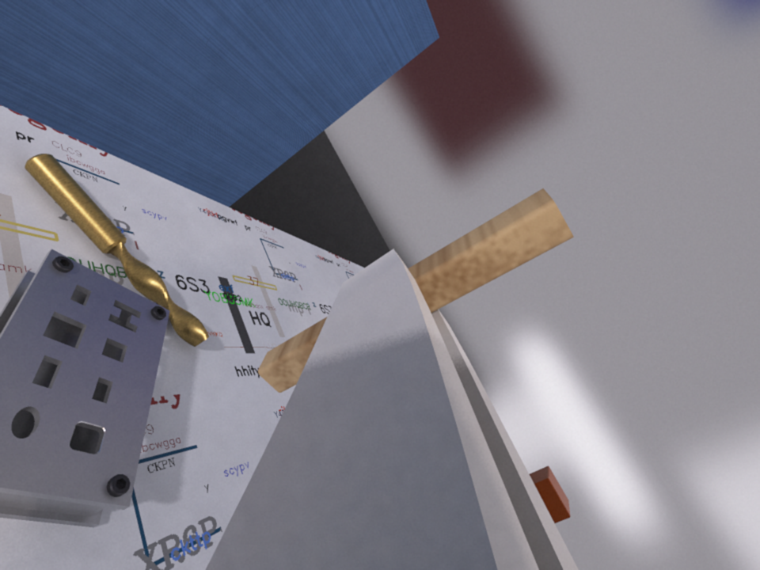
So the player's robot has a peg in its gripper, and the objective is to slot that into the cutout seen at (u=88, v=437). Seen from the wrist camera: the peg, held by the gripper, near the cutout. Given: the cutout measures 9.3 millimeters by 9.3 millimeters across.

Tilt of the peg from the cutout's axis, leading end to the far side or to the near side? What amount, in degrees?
6.5° to the far side
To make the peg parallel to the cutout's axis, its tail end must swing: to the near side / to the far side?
Far side
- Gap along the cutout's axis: 82 mm
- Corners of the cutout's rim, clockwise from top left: (77, 420), (105, 428), (98, 454), (68, 447)
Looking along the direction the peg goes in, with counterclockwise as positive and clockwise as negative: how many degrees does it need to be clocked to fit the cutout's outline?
21.7°
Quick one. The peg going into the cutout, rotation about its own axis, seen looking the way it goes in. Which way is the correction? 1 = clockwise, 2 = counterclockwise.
2
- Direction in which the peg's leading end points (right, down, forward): [-0.80, 0.48, 0.37]
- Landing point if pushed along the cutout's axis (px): (65, 503)
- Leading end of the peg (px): (274, 371)
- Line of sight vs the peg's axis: 49.9°
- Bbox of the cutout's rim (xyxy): [68, 420, 105, 454]
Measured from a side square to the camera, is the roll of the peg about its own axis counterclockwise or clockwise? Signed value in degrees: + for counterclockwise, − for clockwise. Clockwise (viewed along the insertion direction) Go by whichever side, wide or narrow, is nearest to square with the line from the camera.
26.2
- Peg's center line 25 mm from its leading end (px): (356, 325)
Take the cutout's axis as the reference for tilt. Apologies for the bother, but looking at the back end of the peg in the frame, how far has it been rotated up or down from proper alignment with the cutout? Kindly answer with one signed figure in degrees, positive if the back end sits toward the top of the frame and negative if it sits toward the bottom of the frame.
-1.7°
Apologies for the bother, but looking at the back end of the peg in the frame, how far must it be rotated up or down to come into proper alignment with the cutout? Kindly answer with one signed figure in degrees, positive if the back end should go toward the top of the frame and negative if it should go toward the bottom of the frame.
+1.7°
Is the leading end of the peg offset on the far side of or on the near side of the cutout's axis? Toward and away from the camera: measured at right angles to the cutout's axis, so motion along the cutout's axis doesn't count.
Near side
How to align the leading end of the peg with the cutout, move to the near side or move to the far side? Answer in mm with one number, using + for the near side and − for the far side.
-16
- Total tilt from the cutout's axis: 6.8°
